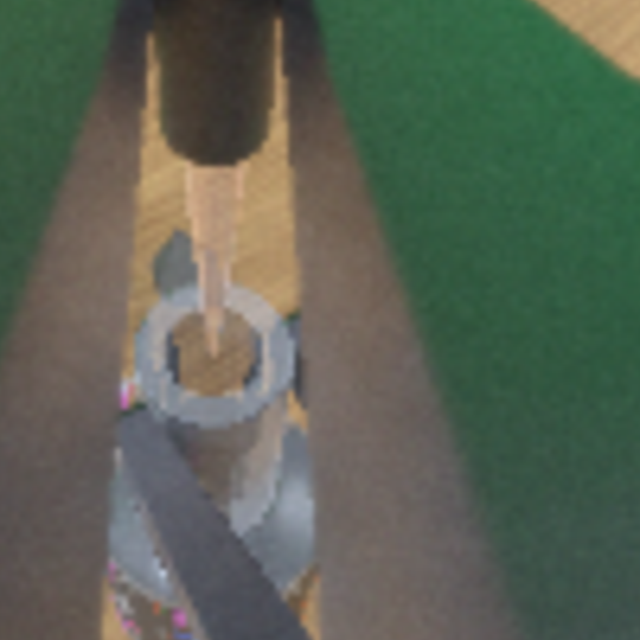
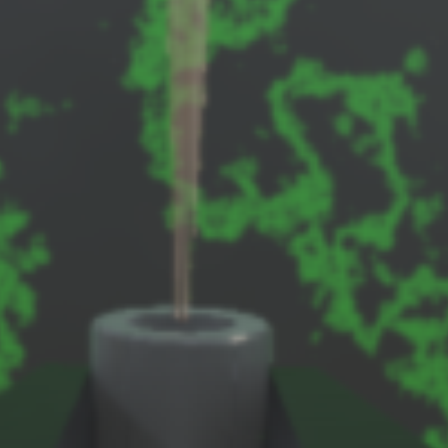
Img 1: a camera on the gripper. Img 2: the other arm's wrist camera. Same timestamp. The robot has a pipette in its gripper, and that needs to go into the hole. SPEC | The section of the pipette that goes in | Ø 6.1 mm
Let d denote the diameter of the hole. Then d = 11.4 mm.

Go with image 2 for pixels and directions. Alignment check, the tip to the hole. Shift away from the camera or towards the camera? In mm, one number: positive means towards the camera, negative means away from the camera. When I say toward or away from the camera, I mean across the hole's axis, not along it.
0.0
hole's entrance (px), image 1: [213, 351]
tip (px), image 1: [213, 350]
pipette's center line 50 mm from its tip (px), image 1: [215, 141]
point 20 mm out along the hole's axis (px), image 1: [214, 281]
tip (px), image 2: [181, 320]
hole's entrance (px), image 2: [181, 322]
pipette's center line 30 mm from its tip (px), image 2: [188, 26]
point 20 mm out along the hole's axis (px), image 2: [186, 126]
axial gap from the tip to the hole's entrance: 0.1 mm
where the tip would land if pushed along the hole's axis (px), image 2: [181, 322]
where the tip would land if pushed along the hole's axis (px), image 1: [213, 351]
